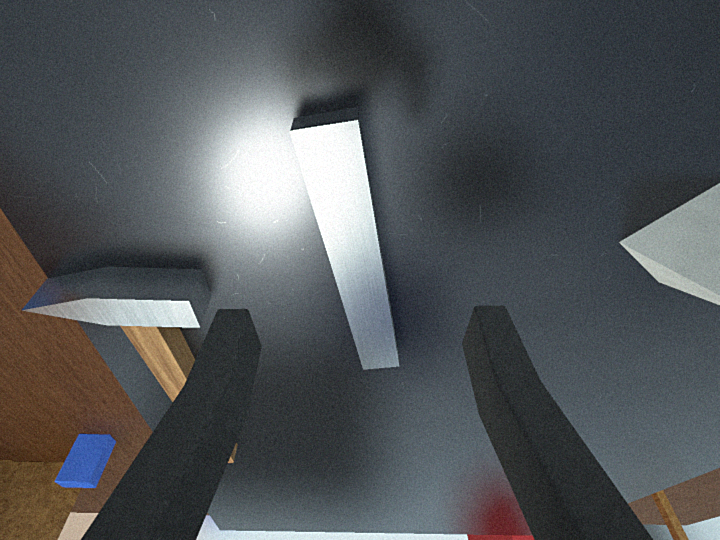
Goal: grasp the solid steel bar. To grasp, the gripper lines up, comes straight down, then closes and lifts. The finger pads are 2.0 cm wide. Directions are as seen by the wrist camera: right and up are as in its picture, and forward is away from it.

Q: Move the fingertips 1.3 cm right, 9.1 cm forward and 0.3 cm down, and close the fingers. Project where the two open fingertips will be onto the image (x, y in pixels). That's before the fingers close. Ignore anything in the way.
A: (326, 307) and (441, 305)

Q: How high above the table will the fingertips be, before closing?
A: 2.2 cm

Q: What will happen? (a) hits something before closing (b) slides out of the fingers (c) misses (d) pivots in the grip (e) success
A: c
